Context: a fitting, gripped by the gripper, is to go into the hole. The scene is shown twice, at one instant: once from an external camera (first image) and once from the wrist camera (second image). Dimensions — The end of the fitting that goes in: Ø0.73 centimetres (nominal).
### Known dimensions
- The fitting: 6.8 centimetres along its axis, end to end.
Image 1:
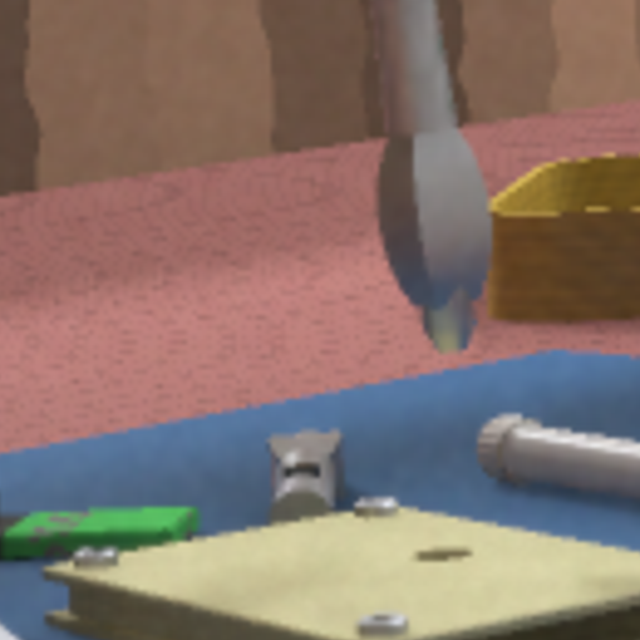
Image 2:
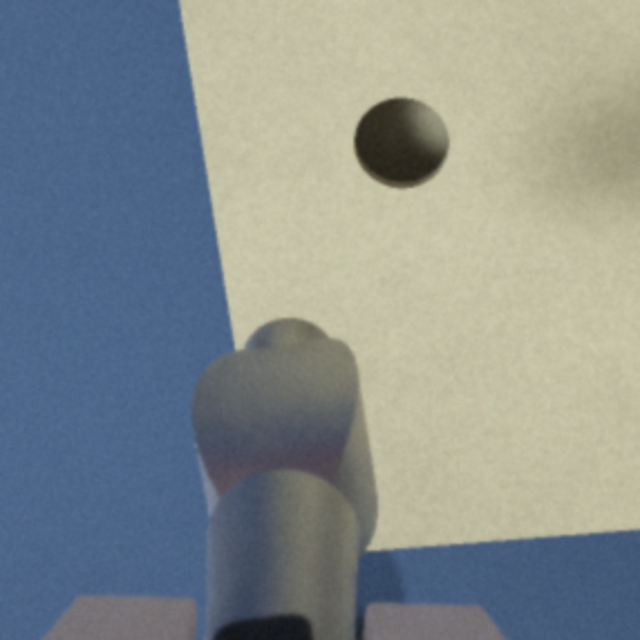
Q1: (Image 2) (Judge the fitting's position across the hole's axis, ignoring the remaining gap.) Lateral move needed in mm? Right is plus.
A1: 6.0 mm

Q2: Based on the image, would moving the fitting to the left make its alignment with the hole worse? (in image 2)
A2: Yes

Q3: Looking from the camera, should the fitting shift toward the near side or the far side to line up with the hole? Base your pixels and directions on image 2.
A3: Near side

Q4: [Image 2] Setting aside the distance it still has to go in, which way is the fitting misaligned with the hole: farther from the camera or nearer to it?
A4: Farther

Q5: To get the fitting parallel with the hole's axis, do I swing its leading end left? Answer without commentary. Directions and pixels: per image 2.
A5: No
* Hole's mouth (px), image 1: [442, 554]
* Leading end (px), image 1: [453, 350]
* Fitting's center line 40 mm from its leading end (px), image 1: [410, 52]
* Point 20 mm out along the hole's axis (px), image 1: [431, 405]
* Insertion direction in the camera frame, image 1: [0.06, 0.99, 0.16]
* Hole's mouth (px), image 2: [401, 143]
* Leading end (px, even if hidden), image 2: [290, 343]
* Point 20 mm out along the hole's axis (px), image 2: [390, 227]
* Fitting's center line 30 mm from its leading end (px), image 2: [283, 538]
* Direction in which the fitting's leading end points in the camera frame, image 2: [-0.03, -0.40, 0.92]
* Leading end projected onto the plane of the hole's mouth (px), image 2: [316, 223]
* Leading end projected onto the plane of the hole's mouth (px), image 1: [466, 539]

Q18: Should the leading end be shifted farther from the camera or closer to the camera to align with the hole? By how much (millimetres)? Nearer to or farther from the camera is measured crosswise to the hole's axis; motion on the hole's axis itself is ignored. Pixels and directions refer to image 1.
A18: Closer, 10.0 mm
